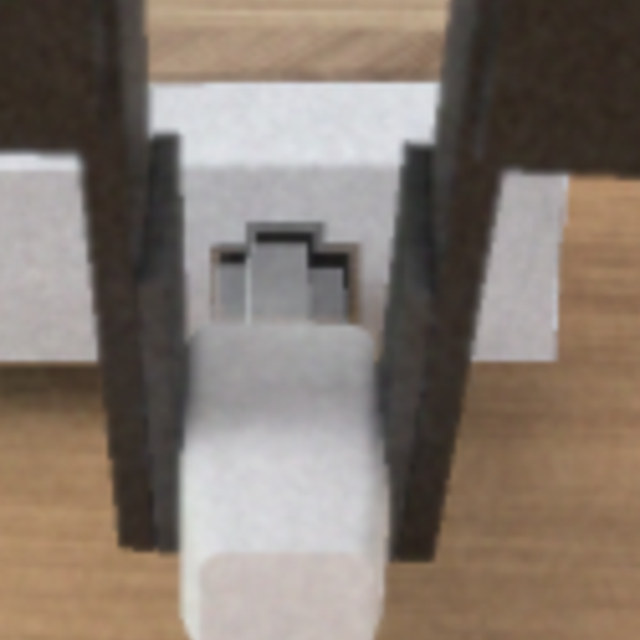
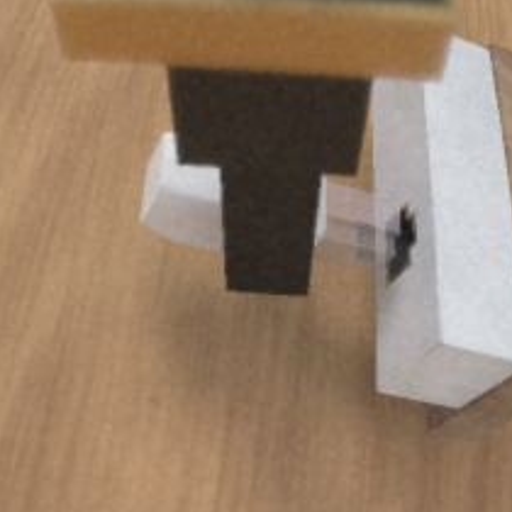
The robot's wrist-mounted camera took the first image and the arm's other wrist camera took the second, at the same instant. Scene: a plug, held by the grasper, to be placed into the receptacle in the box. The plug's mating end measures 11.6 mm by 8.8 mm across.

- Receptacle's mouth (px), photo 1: [285, 285]
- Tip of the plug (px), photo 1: [276, 297]
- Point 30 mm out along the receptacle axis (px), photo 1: [277, 483]
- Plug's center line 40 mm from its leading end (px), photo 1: [284, 588]
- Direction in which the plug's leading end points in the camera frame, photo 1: [0.01, -0.59, 0.80]
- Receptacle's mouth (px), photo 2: [397, 243]
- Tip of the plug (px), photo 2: [385, 235]
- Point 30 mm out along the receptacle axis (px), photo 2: [241, 198]
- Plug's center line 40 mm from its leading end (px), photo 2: [169, 182]
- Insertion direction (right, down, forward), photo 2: [0.92, 0.26, 0.28]
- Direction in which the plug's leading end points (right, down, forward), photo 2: [0.93, 0.22, 0.29]
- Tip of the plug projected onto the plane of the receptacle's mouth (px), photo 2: [398, 239]
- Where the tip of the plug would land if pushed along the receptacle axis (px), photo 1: [276, 282]
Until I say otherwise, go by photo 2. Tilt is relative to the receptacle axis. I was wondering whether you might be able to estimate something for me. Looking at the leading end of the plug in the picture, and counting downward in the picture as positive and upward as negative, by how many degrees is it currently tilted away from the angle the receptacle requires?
-2°
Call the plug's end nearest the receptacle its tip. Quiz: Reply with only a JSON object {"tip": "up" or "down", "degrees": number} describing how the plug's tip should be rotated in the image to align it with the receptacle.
{"tip": "down", "degrees": 2}
